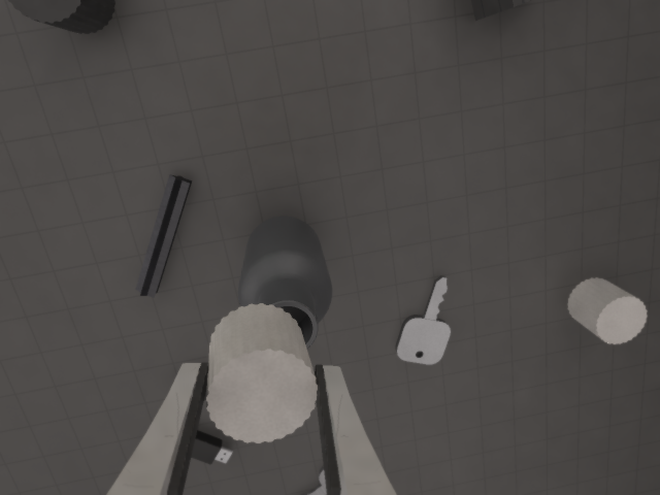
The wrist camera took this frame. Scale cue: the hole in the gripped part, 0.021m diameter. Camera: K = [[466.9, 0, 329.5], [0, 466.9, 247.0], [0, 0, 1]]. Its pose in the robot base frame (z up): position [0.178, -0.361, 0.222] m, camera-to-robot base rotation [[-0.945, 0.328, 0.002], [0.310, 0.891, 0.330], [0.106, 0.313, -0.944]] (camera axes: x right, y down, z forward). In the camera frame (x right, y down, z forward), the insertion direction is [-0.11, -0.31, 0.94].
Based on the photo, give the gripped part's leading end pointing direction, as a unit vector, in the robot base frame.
[0.09, -0.05, -0.99]

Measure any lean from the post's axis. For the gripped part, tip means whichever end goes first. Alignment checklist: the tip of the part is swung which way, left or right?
left

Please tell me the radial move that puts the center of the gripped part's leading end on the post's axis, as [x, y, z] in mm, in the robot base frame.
[-6.3, 6.9, 0.0]

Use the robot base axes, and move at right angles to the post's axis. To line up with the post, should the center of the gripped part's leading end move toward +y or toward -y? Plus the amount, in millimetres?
6.9 mm +y

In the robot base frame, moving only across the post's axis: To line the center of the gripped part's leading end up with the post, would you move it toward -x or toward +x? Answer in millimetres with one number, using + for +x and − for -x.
-6.3

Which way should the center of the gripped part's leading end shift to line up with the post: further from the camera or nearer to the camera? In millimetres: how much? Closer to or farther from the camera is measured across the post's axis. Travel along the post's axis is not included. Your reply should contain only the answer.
4.1 mm further

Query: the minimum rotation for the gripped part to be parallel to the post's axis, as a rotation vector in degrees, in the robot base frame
[3, 5, 0]
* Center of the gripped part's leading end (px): (257, 345)
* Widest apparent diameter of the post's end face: 63 px
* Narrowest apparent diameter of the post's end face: 56 px
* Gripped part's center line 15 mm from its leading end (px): (261, 377)
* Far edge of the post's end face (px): (286, 356)
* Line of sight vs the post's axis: 28 deg
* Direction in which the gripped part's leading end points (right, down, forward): [-0.21, -0.32, 0.92]
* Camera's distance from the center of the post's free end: 14.5 cm
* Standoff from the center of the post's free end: 16.5 mm
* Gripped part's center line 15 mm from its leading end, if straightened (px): (254, 377)
